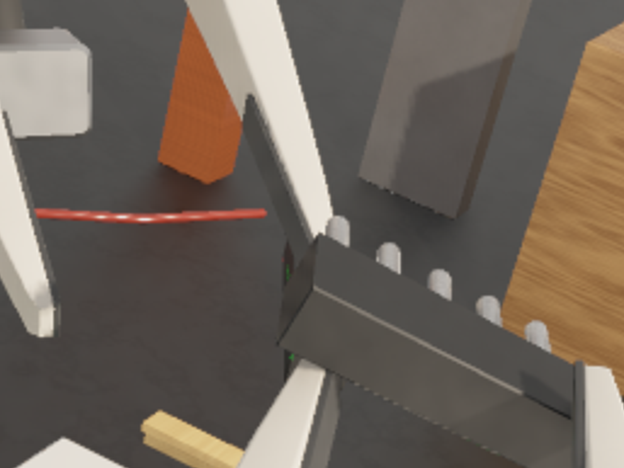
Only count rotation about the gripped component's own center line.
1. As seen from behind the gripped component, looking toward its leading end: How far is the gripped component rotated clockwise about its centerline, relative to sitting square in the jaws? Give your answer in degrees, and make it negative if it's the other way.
+30

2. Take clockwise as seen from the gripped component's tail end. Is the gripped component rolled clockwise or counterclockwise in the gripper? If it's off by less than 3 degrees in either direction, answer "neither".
Clockwise

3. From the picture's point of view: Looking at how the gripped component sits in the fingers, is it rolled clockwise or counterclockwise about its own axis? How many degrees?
Clockwise, 30 degrees
